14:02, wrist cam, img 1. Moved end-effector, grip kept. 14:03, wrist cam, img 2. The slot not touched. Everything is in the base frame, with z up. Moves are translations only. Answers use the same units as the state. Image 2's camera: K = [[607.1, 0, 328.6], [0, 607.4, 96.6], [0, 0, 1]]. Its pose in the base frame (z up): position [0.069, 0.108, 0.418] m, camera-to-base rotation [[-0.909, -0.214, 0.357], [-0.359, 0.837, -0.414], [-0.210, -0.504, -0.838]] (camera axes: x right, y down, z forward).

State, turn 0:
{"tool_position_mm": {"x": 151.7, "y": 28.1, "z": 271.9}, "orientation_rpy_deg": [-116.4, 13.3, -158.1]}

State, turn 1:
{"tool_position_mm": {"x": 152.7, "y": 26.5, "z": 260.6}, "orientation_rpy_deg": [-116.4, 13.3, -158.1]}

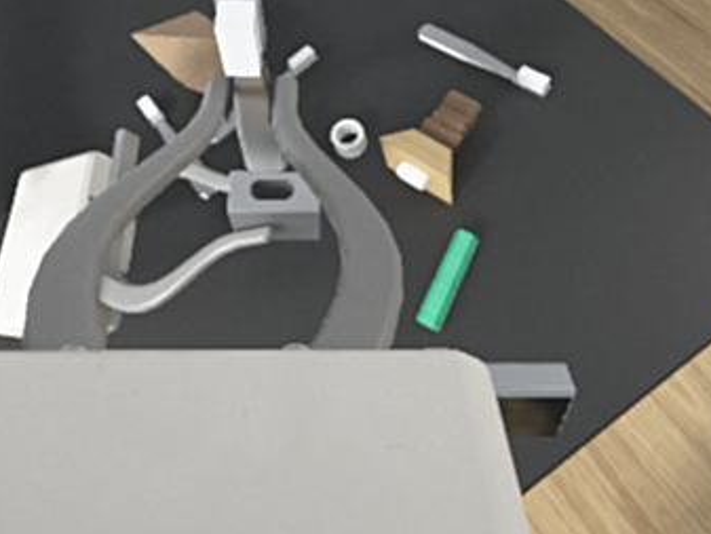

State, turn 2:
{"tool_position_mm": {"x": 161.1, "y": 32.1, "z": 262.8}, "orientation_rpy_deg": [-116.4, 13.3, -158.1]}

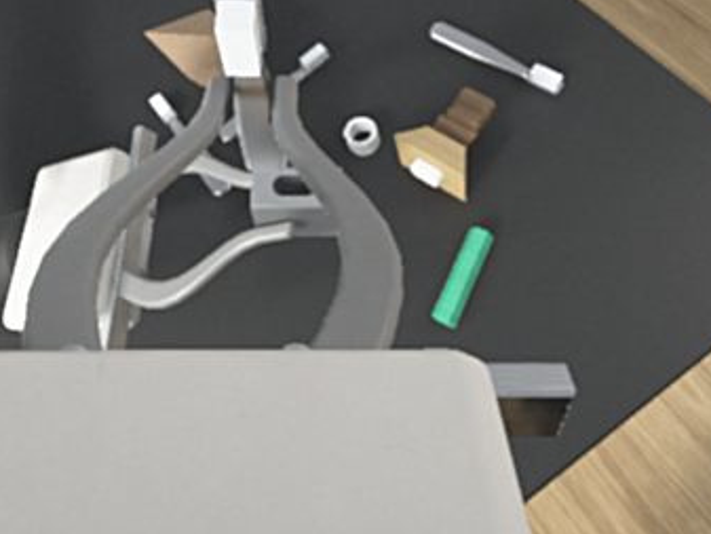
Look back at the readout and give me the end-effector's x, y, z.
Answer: {"x": 161.1, "y": 32.1, "z": 262.8}

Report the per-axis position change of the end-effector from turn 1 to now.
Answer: {"x": 8.4, "y": 5.6, "z": 2.2}

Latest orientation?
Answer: [-116.4, 13.3, -158.1]
